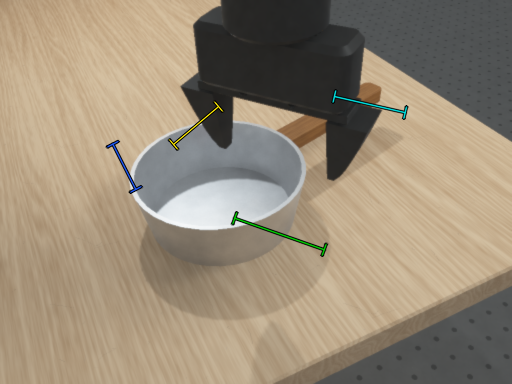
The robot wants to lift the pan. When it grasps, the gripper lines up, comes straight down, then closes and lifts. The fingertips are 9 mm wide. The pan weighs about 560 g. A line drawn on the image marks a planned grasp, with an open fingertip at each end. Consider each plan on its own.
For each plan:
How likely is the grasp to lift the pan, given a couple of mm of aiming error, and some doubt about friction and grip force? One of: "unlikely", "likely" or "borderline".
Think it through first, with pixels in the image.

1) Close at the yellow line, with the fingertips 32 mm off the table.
Open fingertips: (173, 144) and (218, 106)
Way in: a finger hits the pan at (171, 132).
Answer: unlikely

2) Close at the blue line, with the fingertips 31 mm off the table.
Open fingertips: (112, 144) and (135, 189)
Way in: a finger hits the pan at (134, 172).
Answer: unlikely
